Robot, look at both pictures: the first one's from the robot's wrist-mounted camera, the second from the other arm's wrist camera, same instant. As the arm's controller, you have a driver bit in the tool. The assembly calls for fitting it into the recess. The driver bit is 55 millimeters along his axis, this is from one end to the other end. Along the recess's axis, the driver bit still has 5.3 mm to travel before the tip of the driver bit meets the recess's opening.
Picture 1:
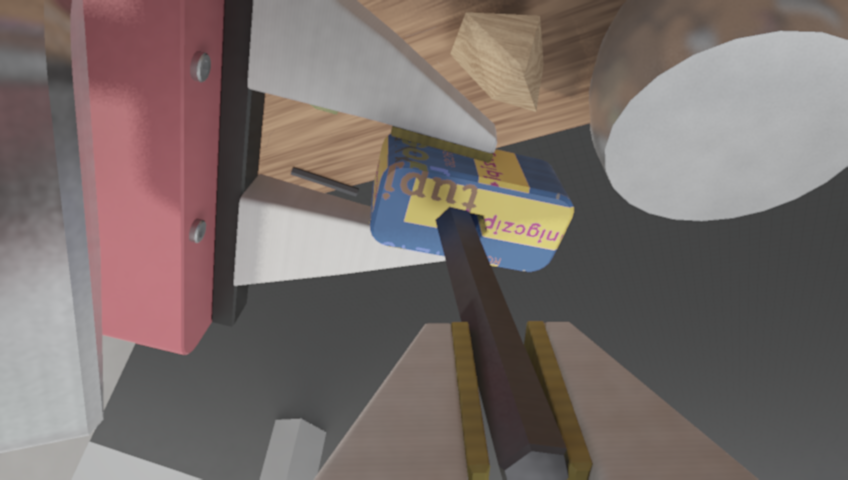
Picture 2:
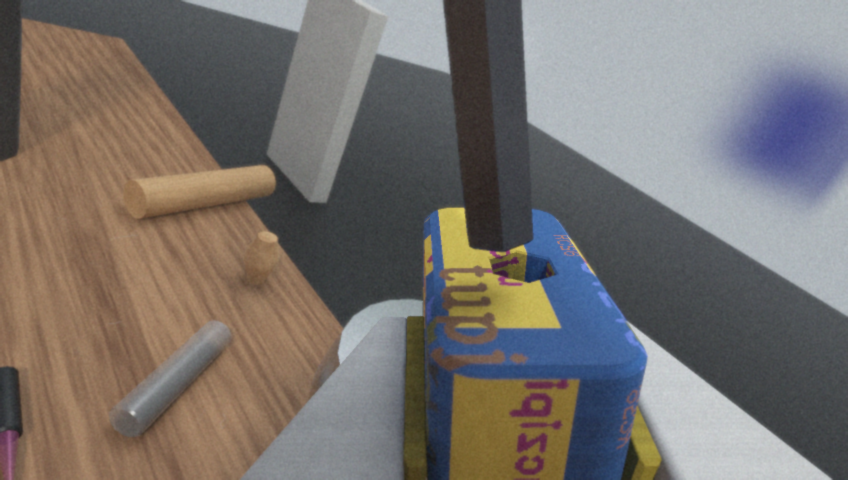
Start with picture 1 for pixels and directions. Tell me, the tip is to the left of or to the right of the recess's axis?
Left

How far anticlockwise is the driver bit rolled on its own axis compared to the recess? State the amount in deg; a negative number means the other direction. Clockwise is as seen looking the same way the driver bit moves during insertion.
-1

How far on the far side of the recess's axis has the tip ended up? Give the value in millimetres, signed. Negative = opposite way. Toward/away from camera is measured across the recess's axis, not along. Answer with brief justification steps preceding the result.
Picture 1: tip at (453, 222), recess at (468, 228)
Picture 2: tip at (499, 239), recess at (521, 265)
Let g be the gap along the axis, d the offset away from picture 1's camera, and s the offset to the right in picture 1
s ≈ -2.7 mm
In picture 1 it looks -1.6 mm out along the axis: 0.56 g + 0.83 d + 0.02 s = -1.6
In picture 2 it looks 2.4 mm out along the axis: 0.9 g + 0.27 d + 0.34 s = 2.4
Solving: g = 5.3 mm, d = -5.5 mm
Final answer: -5.5

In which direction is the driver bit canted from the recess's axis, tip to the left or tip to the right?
Left

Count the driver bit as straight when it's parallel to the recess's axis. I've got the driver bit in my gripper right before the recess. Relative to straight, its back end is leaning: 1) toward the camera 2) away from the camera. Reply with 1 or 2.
1
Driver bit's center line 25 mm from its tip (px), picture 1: (477, 296)
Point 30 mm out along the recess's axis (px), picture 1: (492, 336)
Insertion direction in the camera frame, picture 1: [-0.05, -0.57, 0.82]
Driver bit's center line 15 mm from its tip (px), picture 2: (487, 89)
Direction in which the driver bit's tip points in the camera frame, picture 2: [0.13, 0.91, 0.40]
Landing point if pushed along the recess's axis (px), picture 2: (495, 285)
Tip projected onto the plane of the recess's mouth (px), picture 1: (451, 208)
